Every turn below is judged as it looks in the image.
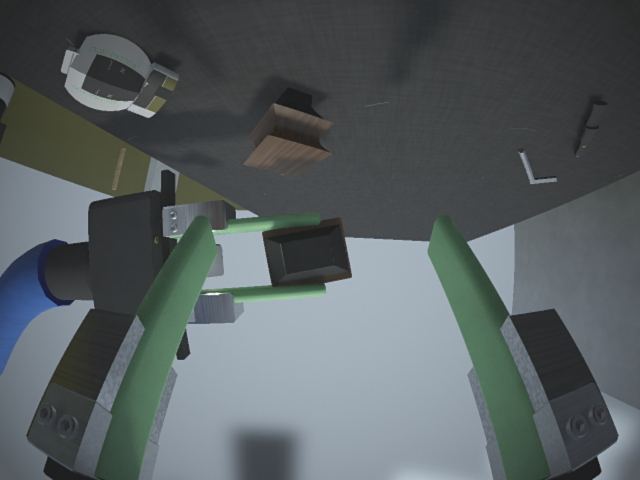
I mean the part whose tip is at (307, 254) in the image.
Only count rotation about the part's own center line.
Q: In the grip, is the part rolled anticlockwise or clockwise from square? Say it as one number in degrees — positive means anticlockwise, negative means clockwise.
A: 6

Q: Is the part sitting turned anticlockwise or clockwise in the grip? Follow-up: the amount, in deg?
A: 6° anticlockwise
